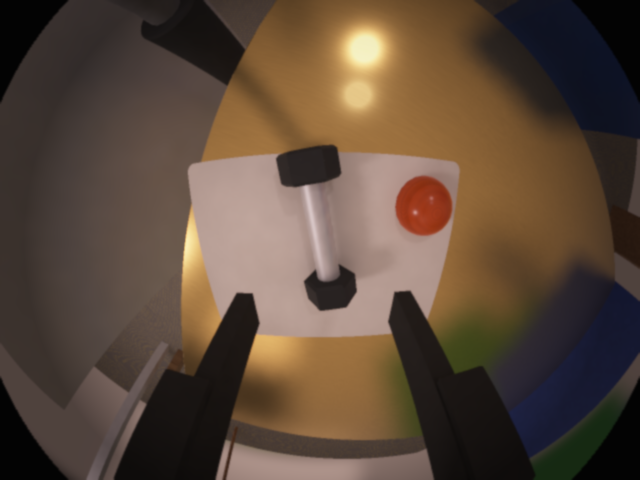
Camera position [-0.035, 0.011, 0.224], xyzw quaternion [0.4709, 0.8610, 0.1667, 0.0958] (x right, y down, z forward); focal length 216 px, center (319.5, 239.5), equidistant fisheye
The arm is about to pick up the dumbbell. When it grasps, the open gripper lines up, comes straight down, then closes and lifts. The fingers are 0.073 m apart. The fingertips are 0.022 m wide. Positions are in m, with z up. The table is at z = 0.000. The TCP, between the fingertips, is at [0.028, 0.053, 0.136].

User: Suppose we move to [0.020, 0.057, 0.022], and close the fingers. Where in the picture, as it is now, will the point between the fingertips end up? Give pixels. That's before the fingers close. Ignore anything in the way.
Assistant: [330, 230]

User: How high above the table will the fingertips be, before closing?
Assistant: 0.022 m

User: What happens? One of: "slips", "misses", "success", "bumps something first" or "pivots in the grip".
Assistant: success
